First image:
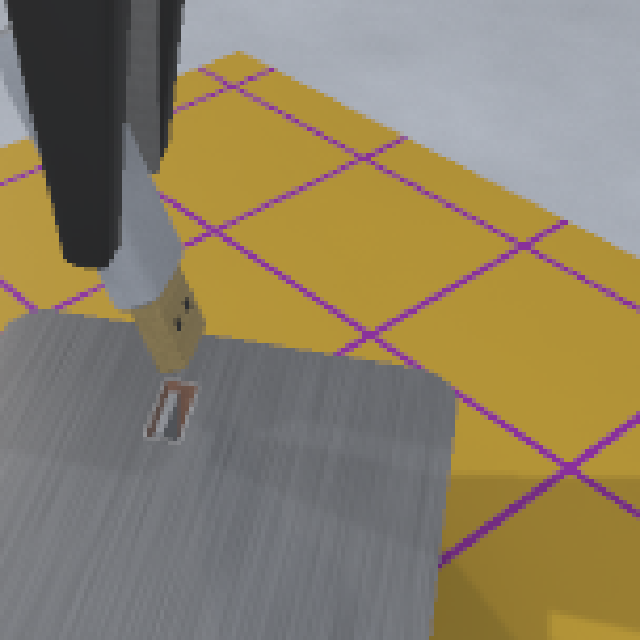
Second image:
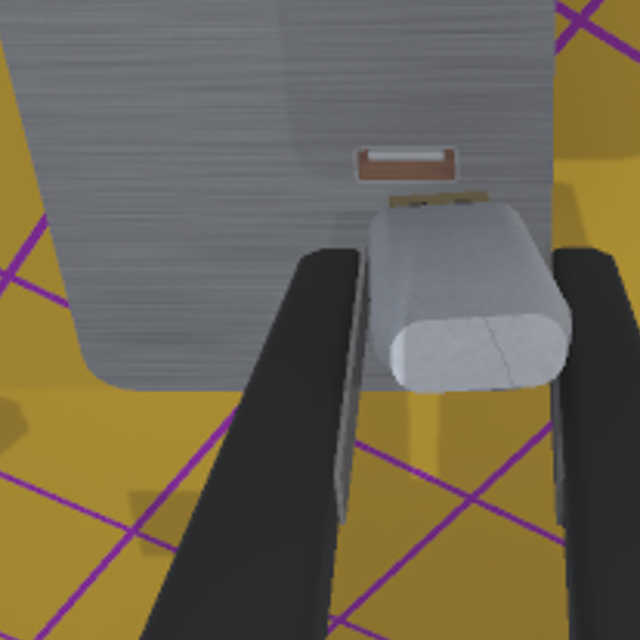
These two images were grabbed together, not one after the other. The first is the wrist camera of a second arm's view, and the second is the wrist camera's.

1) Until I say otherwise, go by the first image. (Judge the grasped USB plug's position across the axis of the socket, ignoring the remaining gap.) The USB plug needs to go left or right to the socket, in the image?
Left
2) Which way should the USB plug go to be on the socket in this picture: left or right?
left
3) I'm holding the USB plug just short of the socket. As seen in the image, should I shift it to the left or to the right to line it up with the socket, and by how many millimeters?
To the left, 1.7 mm
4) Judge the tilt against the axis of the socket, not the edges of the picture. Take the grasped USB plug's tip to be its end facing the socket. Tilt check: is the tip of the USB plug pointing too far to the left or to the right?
right
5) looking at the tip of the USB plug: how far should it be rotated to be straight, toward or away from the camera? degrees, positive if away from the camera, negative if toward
+13°
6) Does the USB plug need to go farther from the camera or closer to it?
Closer to the camera, by 4.0 mm.
